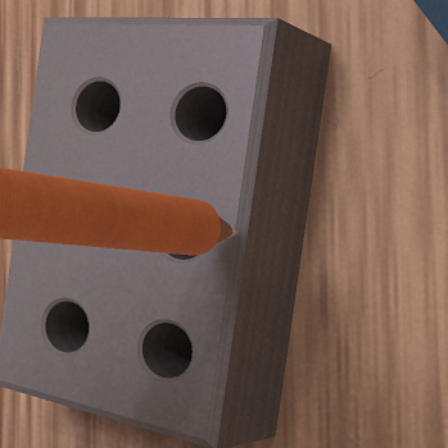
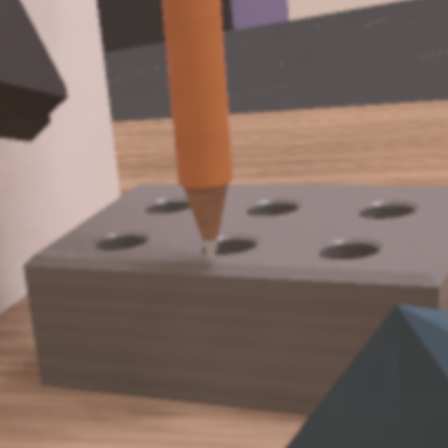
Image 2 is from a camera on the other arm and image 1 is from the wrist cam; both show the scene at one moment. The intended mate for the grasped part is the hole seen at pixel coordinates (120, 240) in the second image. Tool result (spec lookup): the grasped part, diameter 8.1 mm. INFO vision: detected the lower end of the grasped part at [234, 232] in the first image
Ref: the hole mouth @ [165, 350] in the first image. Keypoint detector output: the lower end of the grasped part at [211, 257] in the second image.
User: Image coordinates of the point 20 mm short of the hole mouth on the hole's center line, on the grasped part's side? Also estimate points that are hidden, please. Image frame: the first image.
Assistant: [98, 355]
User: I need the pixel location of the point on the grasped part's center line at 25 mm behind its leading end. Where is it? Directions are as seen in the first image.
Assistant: [147, 221]
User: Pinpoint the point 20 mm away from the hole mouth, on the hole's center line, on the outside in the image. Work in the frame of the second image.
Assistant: [106, 125]
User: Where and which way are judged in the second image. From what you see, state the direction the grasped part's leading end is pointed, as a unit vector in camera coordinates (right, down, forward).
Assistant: [0.14, 0.95, 0.29]
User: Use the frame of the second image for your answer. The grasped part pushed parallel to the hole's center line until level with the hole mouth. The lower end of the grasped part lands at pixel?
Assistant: [212, 264]
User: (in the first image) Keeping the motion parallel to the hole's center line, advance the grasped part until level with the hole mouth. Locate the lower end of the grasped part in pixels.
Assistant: [237, 232]
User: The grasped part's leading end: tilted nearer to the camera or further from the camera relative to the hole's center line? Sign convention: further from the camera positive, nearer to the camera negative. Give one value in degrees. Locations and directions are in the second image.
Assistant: -2
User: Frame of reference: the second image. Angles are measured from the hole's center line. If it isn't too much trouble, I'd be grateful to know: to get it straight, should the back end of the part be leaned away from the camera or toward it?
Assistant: Toward
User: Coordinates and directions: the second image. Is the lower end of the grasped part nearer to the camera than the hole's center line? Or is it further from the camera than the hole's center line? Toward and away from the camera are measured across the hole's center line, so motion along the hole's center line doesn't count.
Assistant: nearer
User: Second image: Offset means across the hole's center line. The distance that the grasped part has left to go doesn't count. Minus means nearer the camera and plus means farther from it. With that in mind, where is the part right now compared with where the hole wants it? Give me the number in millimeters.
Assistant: -17.5 mm
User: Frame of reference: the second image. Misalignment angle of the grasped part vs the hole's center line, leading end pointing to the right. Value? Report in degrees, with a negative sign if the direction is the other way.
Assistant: -1
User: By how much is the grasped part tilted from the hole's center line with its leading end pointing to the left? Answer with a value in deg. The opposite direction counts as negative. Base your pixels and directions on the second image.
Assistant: 1
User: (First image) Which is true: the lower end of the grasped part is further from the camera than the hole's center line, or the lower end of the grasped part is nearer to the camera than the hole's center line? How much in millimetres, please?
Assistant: nearer, 12.5 mm
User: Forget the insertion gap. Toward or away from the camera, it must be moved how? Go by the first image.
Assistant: Away from the camera
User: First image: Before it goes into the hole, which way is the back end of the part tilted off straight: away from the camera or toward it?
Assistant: The back end is tilted 2° away from the camera.
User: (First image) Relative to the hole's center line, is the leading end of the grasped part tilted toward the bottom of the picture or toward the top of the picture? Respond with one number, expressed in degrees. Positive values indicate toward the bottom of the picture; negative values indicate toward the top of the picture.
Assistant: 1
